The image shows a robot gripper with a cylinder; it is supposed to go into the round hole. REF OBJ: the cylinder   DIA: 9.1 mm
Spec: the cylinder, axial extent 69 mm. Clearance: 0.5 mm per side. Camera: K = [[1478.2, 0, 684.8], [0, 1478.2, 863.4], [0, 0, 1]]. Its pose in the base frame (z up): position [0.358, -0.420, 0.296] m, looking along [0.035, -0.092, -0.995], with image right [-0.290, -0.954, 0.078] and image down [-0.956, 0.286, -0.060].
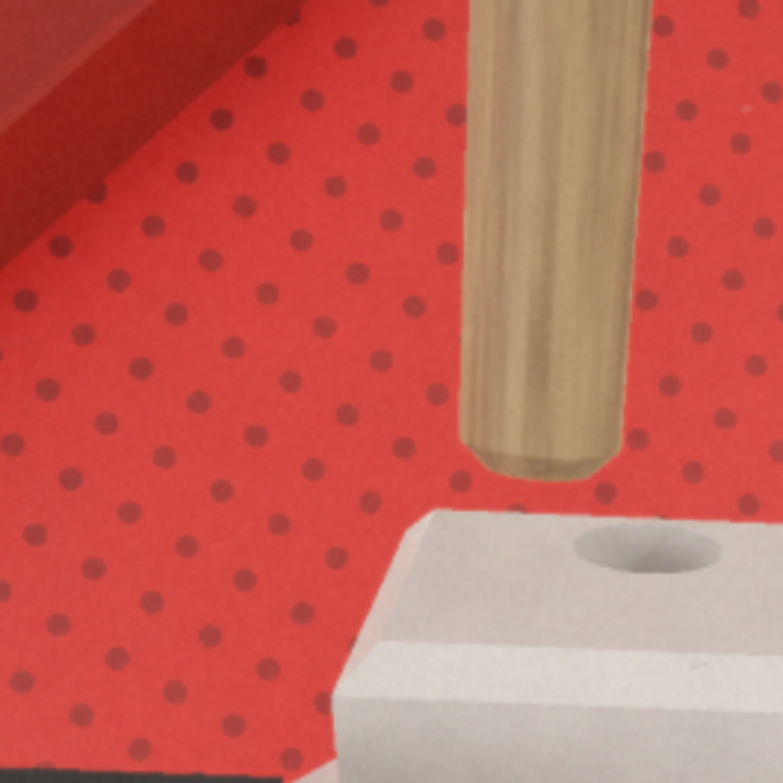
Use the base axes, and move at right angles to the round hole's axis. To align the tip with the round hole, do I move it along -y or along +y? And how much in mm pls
8.7 mm -y
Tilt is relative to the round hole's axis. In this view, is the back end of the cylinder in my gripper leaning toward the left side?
No
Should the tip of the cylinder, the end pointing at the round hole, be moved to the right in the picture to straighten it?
Yes
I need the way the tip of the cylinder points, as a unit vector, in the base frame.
[-0.82, 0.30, -0.48]
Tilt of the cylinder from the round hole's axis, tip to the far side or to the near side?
Near side
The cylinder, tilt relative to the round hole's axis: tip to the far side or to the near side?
Near side
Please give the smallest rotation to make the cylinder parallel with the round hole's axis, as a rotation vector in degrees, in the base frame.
[-3, -5, 2]
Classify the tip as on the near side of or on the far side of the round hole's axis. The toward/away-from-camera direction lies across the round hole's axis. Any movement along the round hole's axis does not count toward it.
Near side
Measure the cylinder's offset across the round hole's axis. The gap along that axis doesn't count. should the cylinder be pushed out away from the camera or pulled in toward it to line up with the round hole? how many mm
pushed out away from the camera, 12.3 mm
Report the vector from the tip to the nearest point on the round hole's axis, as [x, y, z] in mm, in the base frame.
[4.5, -8.7, -10.1]
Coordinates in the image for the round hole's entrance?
(647, 547)
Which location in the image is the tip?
(539, 470)
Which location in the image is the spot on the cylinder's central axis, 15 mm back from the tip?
(553, 179)
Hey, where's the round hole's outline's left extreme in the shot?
(572, 545)
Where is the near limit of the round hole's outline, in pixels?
(649, 573)
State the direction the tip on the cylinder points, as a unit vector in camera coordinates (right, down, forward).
[-0.09, 0.90, 0.42]
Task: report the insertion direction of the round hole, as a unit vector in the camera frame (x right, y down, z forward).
[-0.05, 0.86, 0.51]
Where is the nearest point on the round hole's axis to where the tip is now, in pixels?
(652, 419)
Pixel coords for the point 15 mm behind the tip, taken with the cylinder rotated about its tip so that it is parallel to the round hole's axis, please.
(538, 180)
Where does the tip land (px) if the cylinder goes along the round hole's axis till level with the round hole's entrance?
(539, 612)
